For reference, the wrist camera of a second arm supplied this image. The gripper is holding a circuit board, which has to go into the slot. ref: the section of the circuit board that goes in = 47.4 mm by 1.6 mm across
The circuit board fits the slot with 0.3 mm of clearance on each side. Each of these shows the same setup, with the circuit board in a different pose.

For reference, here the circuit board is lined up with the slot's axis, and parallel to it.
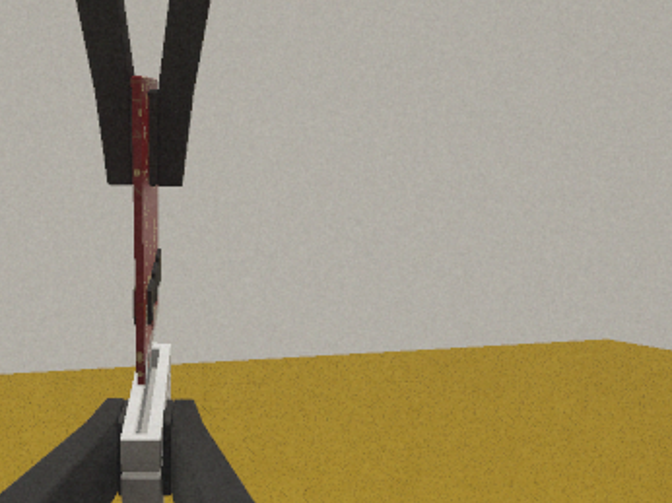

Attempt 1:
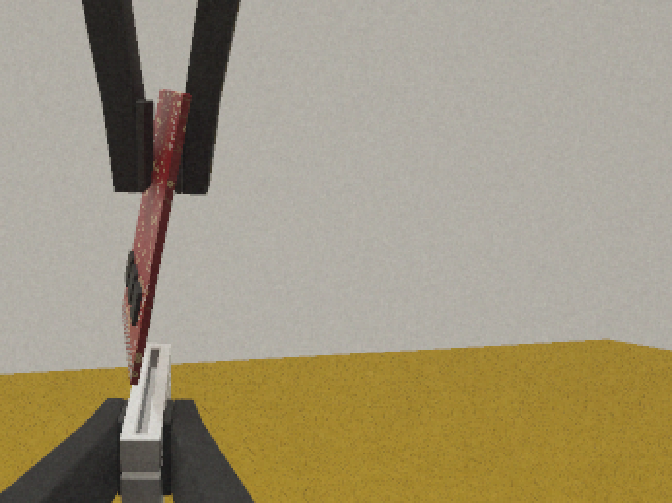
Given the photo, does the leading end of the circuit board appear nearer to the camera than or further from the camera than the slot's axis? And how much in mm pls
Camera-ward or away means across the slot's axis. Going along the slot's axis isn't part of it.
4 mm further
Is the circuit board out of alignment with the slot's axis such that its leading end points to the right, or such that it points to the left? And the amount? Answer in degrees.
10 degrees left
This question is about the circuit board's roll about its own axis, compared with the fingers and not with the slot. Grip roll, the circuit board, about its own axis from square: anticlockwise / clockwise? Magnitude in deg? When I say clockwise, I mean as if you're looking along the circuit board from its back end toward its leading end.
11 degrees anticlockwise
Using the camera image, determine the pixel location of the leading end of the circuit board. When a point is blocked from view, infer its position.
(128, 342)
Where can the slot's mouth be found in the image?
(149, 383)
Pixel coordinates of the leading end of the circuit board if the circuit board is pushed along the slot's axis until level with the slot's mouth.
(129, 376)
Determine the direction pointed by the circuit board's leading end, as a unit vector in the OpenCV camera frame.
[-0.21, 0.93, 0.30]

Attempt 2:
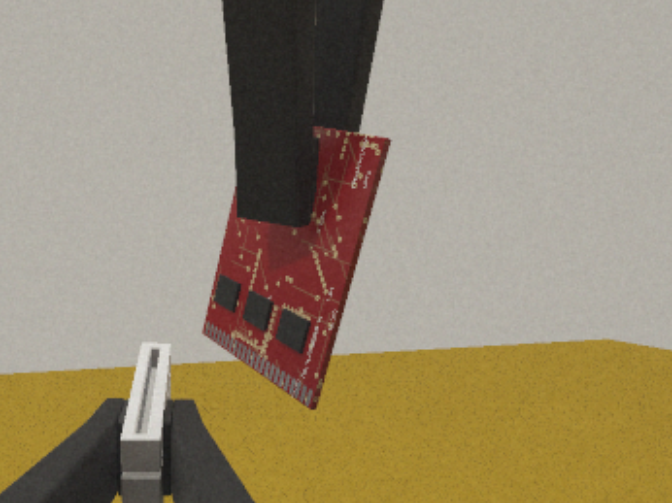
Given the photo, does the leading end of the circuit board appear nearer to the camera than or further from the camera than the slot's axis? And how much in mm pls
5 mm further
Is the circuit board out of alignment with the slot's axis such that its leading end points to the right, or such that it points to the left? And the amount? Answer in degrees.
11 degrees left
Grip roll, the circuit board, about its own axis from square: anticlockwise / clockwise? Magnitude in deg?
21 degrees clockwise
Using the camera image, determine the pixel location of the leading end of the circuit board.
(252, 367)
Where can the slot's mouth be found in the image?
(149, 383)
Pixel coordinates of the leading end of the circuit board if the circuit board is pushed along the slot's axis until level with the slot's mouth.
(252, 377)
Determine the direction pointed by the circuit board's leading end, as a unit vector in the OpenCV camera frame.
[-0.23, 0.94, 0.24]

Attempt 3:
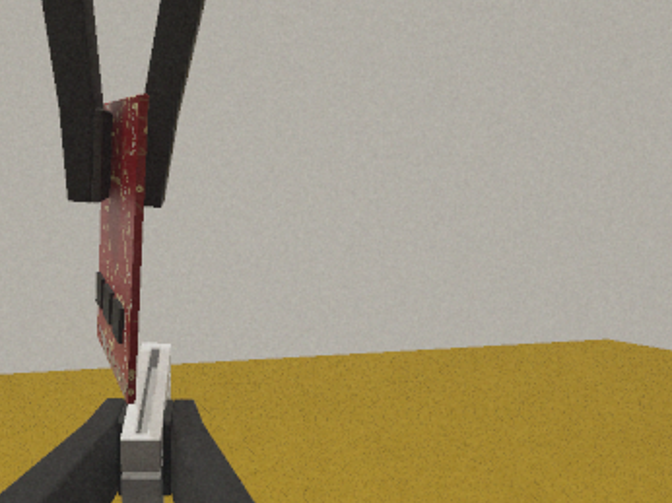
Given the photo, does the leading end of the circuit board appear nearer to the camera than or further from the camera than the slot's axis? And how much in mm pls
3 mm nearer
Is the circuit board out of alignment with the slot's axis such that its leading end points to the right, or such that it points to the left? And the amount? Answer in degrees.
3 degrees left
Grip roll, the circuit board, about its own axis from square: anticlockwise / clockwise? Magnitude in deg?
15 degrees anticlockwise
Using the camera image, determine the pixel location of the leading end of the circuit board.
(113, 365)
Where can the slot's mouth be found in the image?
(149, 383)
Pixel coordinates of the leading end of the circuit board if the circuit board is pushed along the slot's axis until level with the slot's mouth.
(114, 389)
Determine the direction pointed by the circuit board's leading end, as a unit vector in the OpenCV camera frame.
[-0.08, 0.97, 0.25]
